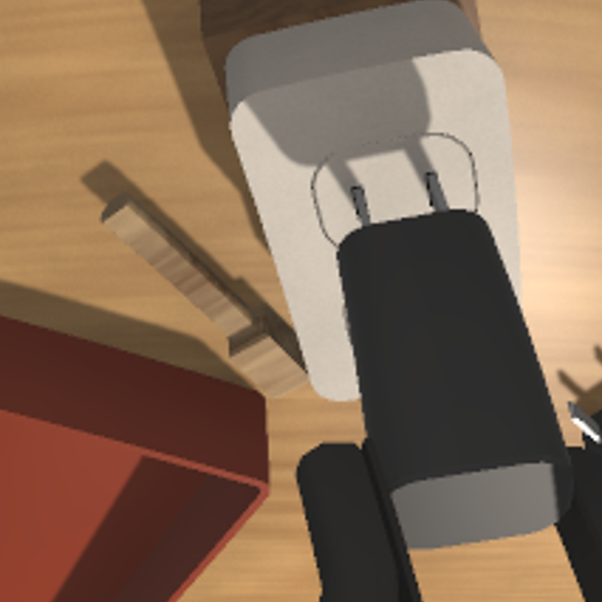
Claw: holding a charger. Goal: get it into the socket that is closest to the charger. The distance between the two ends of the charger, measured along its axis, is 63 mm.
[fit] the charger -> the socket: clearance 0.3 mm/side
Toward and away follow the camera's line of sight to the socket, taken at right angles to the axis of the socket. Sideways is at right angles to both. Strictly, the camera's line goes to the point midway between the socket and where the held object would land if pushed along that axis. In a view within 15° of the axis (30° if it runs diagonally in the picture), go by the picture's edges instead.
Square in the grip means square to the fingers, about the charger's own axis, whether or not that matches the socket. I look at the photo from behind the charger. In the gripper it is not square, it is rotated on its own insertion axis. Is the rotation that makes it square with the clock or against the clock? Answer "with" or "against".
with
